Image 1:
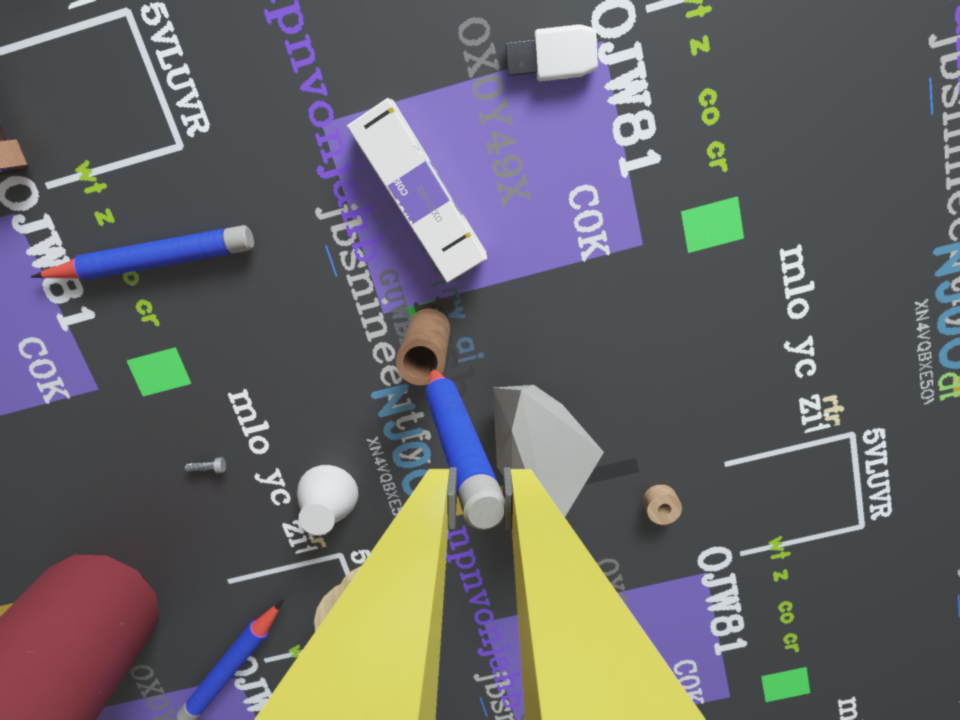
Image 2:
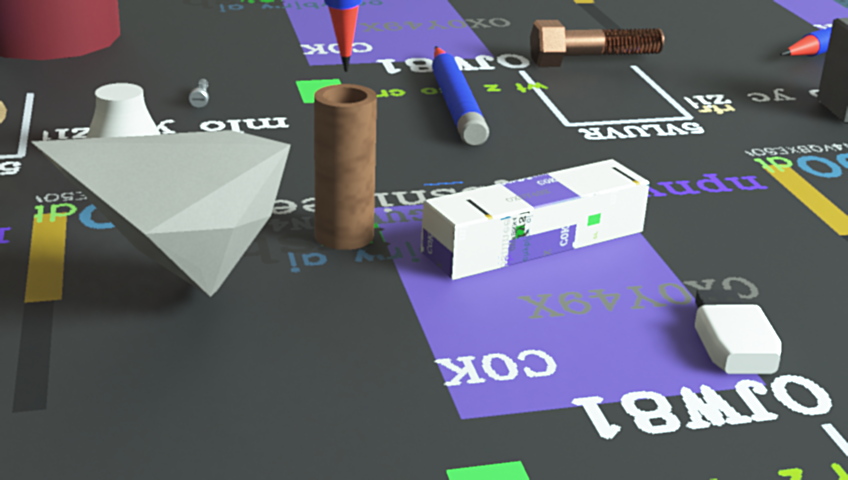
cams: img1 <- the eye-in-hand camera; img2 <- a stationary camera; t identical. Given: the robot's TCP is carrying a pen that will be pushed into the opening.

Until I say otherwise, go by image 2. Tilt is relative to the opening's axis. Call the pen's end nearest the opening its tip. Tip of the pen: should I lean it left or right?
Left.
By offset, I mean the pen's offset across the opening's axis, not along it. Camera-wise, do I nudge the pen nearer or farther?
farther
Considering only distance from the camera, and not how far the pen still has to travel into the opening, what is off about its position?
It is too close to the camera
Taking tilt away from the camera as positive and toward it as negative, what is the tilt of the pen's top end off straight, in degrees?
-11°
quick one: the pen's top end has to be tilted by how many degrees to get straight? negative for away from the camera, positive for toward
-11°
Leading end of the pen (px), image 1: [432, 369]
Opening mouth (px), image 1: [420, 362]
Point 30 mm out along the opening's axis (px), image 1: [413, 389]
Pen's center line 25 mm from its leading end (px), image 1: [441, 394]
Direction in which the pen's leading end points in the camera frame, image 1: [-0.20, -0.34, 0.92]
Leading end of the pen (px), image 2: [346, 71]
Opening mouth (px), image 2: [345, 95]
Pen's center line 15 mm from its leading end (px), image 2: [344, 26]
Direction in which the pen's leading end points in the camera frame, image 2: [0.00, 0.77, 0.63]
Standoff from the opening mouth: 9.9 mm
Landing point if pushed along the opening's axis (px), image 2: [345, 101]
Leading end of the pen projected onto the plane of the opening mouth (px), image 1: [434, 360]
